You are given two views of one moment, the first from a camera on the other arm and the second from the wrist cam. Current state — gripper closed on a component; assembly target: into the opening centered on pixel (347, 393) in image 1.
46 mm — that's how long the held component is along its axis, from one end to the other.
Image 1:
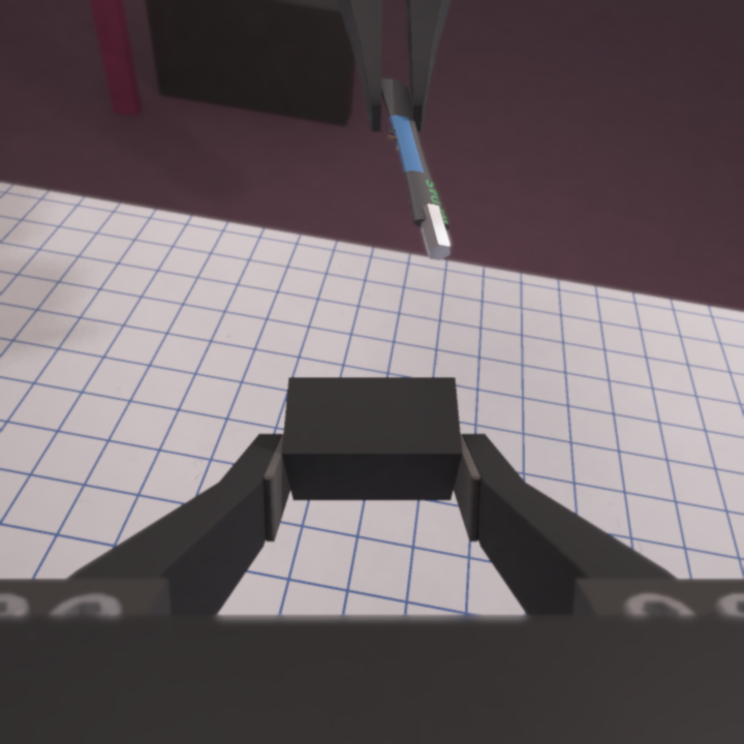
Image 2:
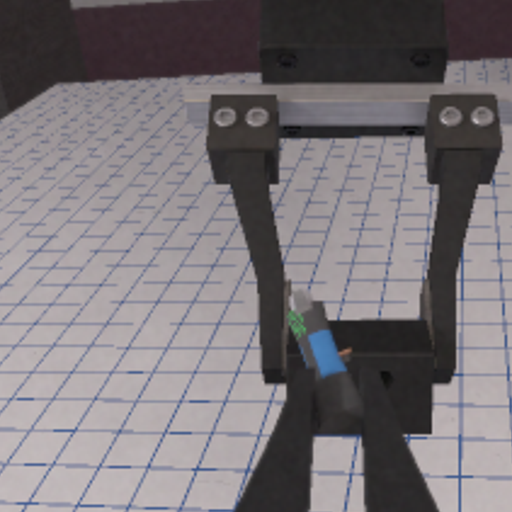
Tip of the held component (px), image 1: (439, 252)
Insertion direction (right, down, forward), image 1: [0.00, 0.81, -0.58]
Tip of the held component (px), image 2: (300, 298)
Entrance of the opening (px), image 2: (382, 380)
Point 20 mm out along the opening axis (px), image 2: (389, 436)
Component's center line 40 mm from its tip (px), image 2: (336, 397)
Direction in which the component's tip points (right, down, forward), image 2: [-0.17, -0.20, 0.96]
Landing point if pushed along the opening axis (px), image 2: (302, 271)
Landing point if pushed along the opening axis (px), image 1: (444, 309)
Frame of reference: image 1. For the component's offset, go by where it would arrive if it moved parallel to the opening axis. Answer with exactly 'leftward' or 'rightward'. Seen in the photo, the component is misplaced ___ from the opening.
rightward
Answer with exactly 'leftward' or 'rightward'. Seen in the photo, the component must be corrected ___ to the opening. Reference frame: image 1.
leftward
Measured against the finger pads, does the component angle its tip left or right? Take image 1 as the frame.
Right
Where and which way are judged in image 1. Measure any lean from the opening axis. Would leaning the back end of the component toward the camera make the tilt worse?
Yes
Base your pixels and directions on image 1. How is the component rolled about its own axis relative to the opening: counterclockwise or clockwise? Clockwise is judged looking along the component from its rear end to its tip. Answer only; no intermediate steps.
Counterclockwise
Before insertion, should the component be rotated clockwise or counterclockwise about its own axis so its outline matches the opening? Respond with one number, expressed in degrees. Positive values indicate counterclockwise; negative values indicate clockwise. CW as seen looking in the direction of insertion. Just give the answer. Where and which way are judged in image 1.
-22
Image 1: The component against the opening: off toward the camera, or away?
toward the camera
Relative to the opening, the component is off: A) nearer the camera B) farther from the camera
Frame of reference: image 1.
A
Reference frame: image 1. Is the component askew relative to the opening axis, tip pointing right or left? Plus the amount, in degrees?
Right, 9°
